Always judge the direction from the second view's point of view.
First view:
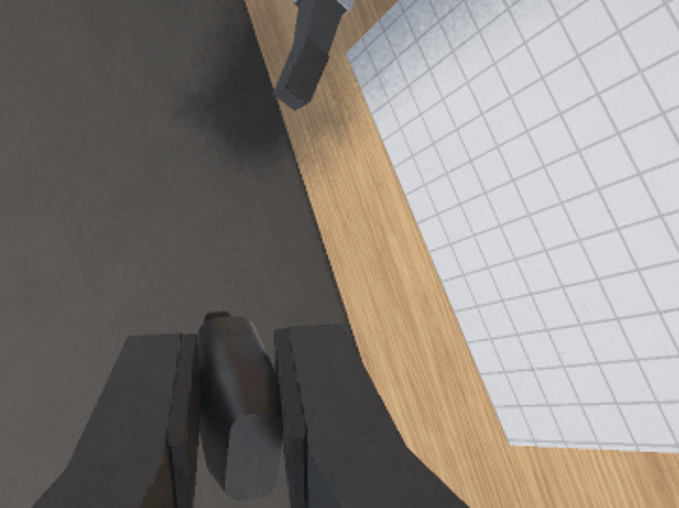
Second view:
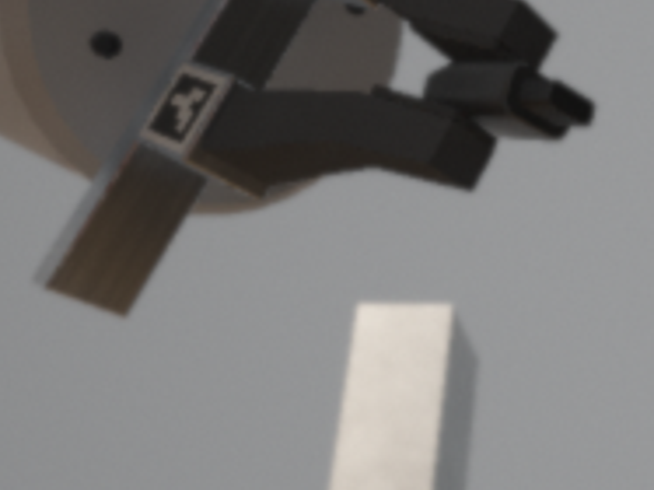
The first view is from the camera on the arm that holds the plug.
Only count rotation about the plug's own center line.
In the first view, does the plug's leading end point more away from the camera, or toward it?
away
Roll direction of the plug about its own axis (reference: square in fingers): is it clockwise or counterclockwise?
counterclockwise
